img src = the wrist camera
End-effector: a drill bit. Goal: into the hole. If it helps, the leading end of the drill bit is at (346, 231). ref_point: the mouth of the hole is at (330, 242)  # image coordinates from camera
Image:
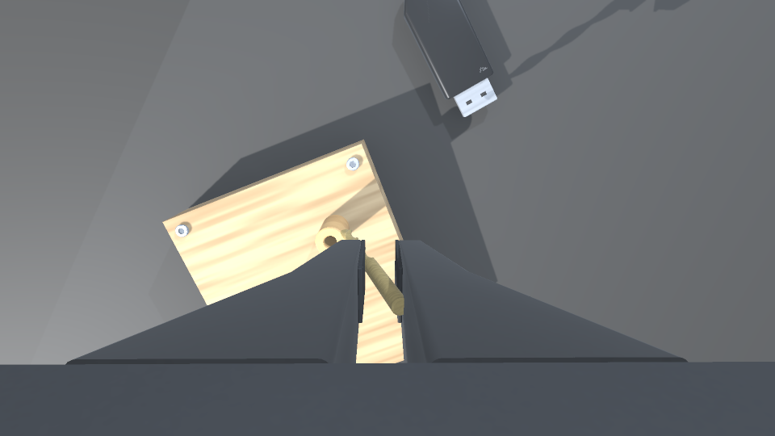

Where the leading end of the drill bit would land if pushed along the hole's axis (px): (347, 225)
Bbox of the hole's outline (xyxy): [324, 236, 336, 248]
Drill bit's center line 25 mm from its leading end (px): (364, 256)
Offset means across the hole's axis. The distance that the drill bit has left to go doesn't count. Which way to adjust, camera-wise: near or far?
Far.
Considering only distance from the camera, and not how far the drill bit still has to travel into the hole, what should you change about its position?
Move it farther from the camera
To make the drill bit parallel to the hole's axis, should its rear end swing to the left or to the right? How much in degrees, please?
14 degrees left
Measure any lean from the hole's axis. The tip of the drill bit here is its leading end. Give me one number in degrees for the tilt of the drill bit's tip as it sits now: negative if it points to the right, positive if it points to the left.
+14°
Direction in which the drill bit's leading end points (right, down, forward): [-0.27, -0.24, 0.93]
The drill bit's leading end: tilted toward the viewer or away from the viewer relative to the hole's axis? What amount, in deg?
5 degrees away
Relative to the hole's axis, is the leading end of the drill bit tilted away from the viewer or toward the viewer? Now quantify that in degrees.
5 degrees away
